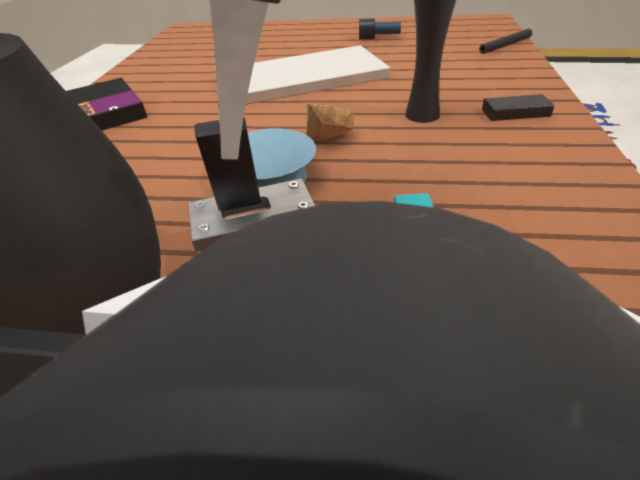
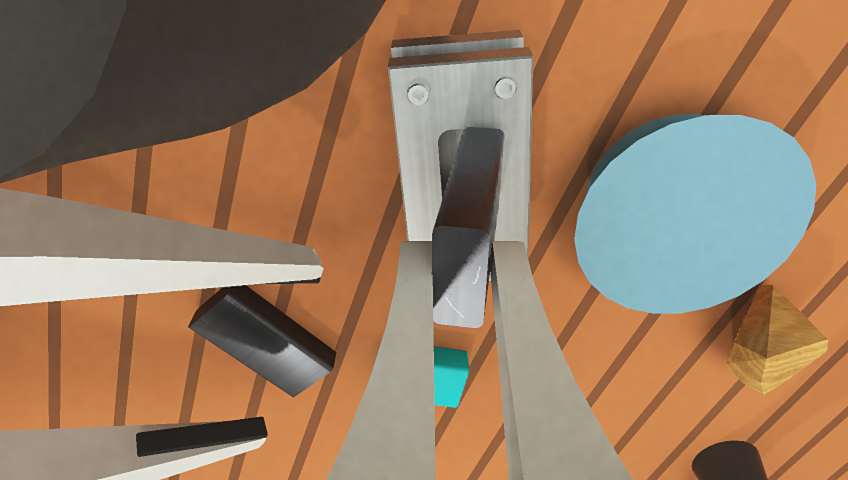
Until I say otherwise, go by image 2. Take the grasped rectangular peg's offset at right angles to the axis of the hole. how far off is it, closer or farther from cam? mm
closer, 1.7 mm
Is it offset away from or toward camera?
Toward
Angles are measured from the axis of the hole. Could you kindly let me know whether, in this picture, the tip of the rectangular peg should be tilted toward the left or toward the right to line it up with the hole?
The tip should be tilted toward the left.
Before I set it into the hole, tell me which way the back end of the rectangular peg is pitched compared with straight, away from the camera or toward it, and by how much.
Toward the camera by 2°
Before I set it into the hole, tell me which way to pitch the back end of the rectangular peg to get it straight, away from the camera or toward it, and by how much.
Away from the camera by 2°
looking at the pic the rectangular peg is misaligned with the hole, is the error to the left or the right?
to the right
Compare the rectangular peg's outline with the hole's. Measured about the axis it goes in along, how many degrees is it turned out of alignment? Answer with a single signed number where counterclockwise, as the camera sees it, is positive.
-5 degrees
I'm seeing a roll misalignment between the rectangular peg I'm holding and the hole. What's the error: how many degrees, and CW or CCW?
5° CW
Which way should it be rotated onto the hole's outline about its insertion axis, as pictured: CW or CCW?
CCW
